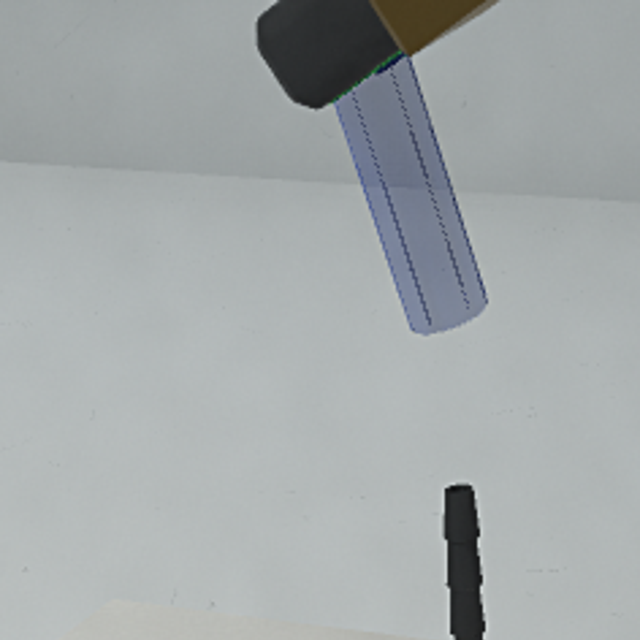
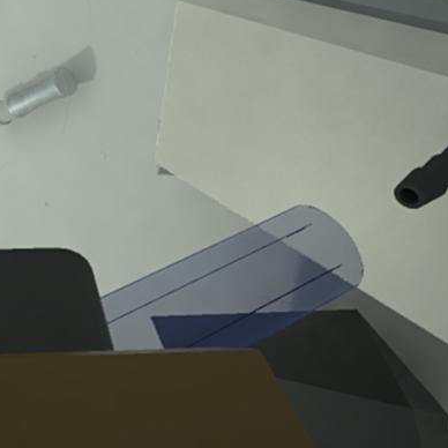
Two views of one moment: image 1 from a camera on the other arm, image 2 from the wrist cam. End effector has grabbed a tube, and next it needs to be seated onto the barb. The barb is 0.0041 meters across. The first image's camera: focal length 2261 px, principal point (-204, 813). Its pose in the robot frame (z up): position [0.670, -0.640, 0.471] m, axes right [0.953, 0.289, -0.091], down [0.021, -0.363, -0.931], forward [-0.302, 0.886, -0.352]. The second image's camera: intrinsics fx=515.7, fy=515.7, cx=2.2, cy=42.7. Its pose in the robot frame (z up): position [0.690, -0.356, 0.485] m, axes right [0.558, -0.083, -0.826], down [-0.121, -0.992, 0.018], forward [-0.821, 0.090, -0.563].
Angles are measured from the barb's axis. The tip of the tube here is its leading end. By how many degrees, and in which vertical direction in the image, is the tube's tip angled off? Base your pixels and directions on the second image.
8.2° up
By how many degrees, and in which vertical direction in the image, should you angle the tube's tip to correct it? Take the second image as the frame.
8.2° down
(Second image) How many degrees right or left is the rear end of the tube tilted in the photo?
10.8° left.
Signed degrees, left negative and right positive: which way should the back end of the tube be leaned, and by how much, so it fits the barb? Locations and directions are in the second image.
+10.8°
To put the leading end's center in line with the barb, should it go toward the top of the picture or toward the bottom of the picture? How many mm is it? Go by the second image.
Down, 1.3 mm
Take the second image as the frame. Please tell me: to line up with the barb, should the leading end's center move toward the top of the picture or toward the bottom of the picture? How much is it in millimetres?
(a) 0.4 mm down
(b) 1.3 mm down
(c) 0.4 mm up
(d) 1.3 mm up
b
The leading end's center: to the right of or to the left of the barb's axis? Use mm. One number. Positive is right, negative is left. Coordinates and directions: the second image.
-0.4
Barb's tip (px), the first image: (458, 489)
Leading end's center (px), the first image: (449, 316)
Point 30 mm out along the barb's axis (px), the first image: (443, 233)
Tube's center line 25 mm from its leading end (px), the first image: (380, 107)
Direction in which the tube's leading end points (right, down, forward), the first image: [0.42, 0.81, 0.42]
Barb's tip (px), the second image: (408, 196)
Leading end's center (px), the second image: (323, 245)
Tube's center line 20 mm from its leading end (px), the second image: (166, 325)
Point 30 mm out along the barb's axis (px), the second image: (271, 298)
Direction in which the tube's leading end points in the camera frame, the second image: [0.92, -0.25, 0.31]
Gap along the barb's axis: 20.1 mm
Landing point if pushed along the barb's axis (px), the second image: (407, 185)
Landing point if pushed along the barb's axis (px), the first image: (460, 484)
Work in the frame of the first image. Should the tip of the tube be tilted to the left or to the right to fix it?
The tip should be tilted to the left.
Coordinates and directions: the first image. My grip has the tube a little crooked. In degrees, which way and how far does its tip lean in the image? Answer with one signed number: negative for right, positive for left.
-13.3°
